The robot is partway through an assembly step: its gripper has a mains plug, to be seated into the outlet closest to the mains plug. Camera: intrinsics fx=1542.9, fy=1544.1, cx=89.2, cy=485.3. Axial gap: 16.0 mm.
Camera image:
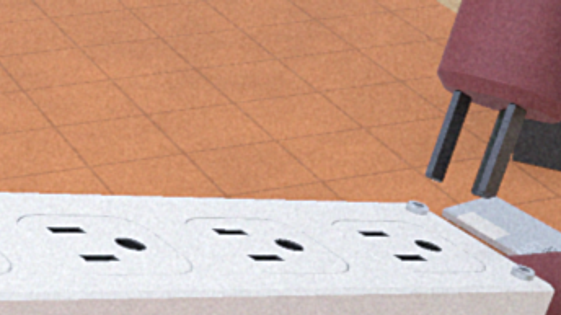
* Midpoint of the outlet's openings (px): (408, 245)
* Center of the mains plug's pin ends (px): (469, 191)
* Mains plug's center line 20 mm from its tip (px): (502, 99)
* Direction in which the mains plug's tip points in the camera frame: [-0.30, 0.93, 0.19]
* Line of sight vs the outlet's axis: 73 deg
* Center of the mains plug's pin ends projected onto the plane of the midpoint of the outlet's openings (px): (444, 261)
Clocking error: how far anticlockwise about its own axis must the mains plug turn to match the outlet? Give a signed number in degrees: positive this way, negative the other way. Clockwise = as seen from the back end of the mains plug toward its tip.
-16
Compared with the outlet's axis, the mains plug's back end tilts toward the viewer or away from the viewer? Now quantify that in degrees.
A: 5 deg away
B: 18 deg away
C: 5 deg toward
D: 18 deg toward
B
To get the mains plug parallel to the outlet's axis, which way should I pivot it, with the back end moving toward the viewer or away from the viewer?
Toward
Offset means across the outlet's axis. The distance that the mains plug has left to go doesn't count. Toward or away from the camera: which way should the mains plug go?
Away from the camera
